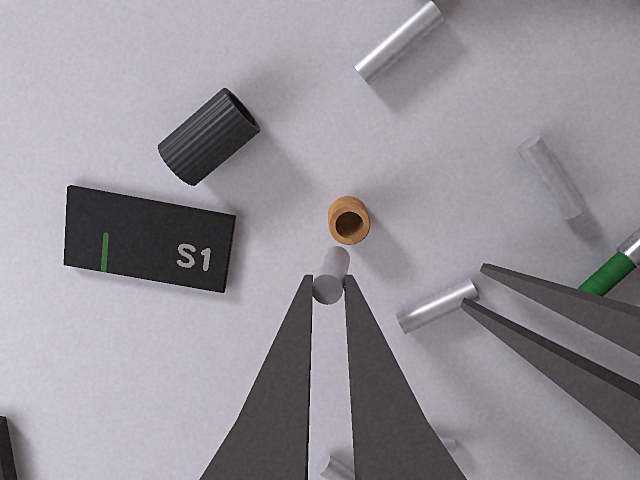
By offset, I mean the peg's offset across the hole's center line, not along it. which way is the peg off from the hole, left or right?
left

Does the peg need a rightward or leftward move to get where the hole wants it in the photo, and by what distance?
Rightward, 5.8 mm

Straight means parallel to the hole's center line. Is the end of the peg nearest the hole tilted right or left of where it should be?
right

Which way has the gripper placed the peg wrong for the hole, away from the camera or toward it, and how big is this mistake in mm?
Away from the camera, 8.7 mm.

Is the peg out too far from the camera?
Yes

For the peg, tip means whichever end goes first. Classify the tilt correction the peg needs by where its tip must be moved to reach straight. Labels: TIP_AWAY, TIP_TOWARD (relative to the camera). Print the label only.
TIP_TOWARD
